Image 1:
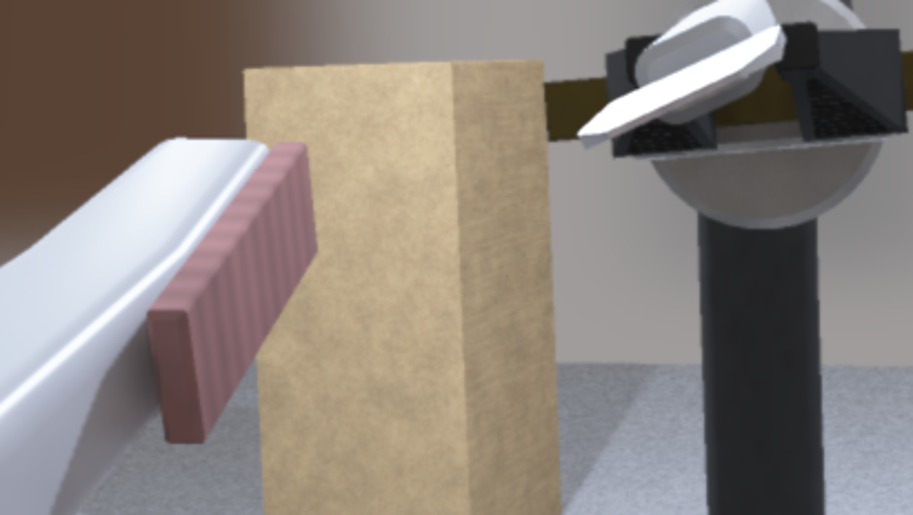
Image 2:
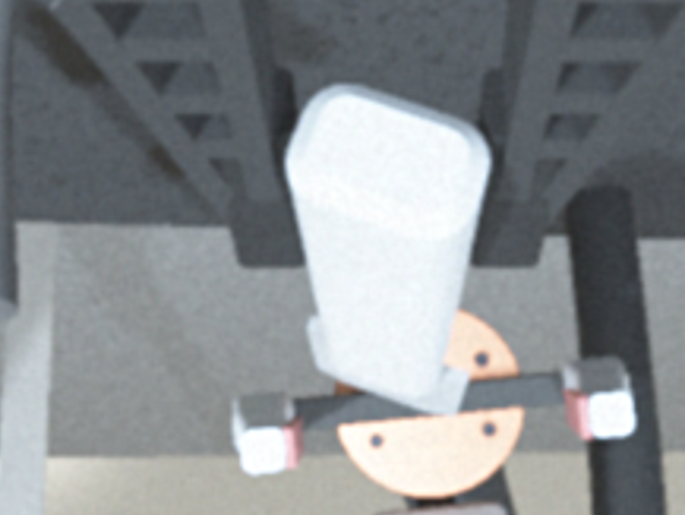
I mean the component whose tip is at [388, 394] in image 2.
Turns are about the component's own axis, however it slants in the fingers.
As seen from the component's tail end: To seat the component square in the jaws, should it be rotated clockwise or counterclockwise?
counterclockwise
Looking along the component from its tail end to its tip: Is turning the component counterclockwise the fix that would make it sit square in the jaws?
yes
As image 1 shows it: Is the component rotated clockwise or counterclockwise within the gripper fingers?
counterclockwise
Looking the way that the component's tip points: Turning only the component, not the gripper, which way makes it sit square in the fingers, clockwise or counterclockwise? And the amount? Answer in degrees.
counterclockwise, 20 degrees
